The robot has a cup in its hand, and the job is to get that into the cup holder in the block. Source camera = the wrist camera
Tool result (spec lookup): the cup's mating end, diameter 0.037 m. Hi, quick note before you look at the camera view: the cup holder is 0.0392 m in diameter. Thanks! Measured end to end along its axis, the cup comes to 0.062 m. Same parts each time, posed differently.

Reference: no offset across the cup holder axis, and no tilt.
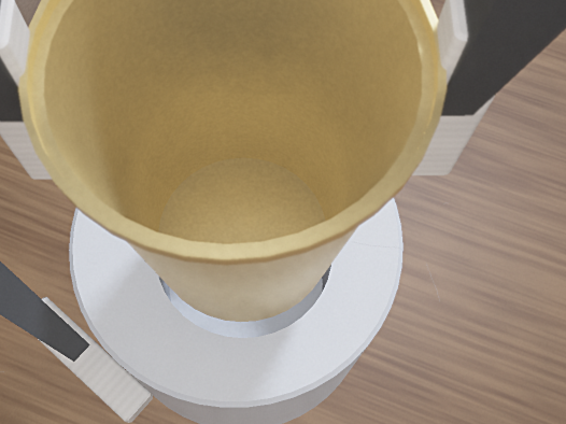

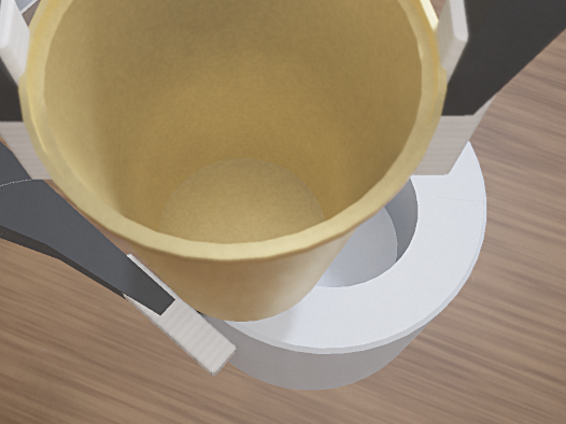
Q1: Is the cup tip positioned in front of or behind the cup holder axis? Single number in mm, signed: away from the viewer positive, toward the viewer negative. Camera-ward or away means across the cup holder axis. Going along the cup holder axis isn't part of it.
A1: -13
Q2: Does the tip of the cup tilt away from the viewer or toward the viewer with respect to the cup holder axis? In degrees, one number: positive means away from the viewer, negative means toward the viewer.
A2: 0
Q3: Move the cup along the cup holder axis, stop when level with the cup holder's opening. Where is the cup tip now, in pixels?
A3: (243,251)

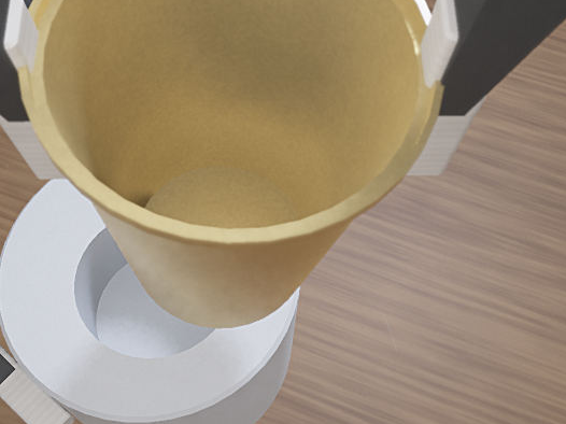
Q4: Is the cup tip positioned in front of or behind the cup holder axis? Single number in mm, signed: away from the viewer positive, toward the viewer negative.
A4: -6
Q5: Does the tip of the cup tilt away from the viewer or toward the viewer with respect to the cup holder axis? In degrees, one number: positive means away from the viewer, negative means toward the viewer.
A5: 4
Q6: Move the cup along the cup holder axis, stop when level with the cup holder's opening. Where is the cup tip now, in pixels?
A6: (225,286)

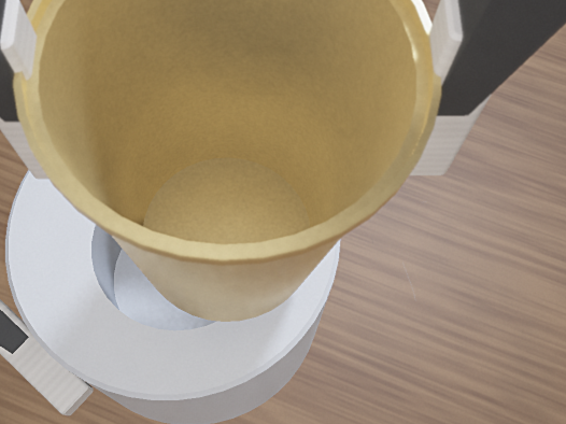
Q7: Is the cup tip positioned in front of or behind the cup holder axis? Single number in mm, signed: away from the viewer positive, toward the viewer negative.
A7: -3
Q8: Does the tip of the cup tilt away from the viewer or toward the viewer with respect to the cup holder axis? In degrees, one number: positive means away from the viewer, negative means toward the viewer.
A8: 1
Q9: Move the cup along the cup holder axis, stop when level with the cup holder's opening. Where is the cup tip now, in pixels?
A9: (228,247)

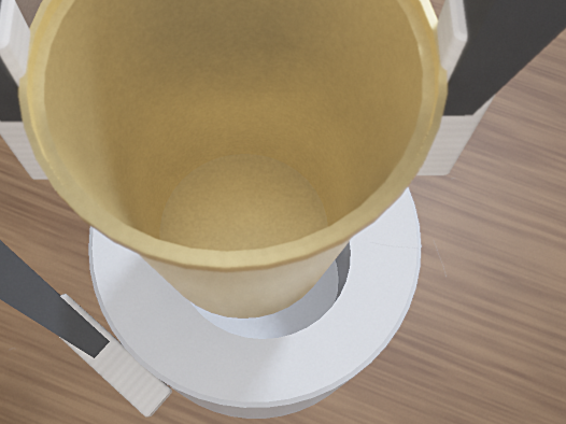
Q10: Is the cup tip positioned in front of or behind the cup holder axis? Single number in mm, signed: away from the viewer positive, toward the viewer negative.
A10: 1
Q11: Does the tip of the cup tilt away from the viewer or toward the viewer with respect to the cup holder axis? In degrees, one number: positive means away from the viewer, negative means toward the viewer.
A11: -2
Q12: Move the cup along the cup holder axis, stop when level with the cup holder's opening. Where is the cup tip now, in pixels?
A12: (244,246)

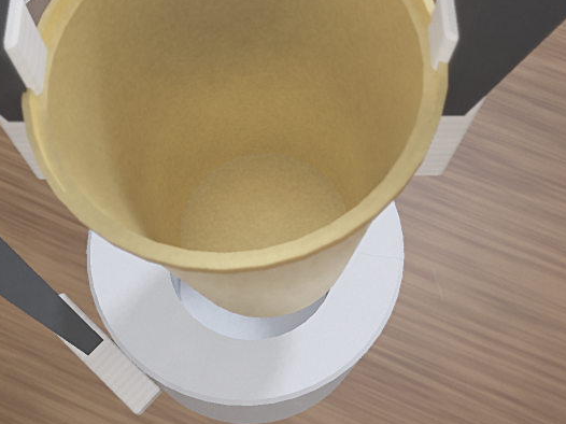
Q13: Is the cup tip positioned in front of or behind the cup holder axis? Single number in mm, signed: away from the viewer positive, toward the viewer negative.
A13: 0
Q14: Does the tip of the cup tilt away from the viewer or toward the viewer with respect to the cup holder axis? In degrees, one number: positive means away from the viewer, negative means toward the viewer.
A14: 0
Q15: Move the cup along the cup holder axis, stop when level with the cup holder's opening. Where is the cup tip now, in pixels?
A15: (263,257)

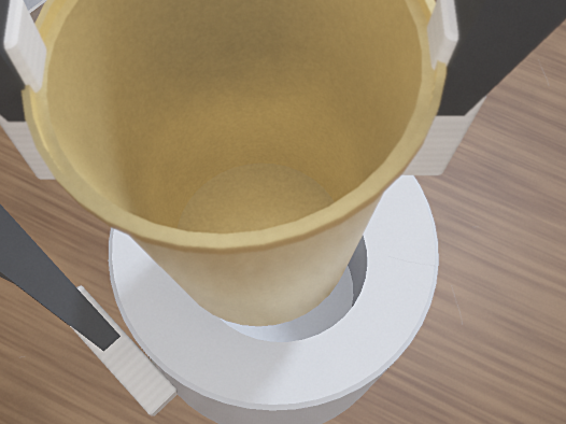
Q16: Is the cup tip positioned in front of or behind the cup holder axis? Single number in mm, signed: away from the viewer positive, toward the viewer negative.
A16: -1
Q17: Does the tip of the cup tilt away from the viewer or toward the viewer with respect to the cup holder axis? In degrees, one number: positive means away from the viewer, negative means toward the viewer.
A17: -1
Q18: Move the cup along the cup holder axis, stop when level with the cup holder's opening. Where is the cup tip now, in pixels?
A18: (259,259)

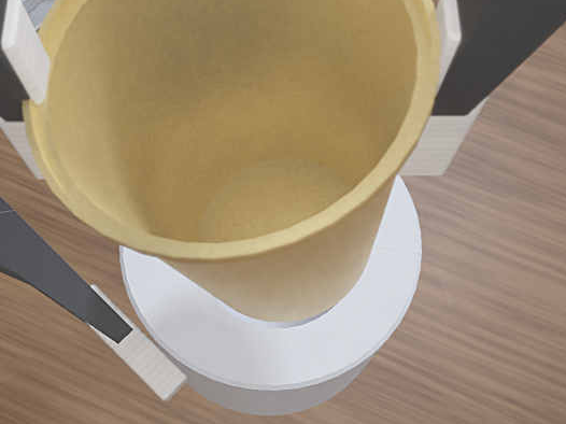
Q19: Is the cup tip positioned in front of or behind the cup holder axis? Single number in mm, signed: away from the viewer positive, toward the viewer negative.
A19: -6
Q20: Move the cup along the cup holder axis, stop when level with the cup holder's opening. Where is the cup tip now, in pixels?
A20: (278,272)
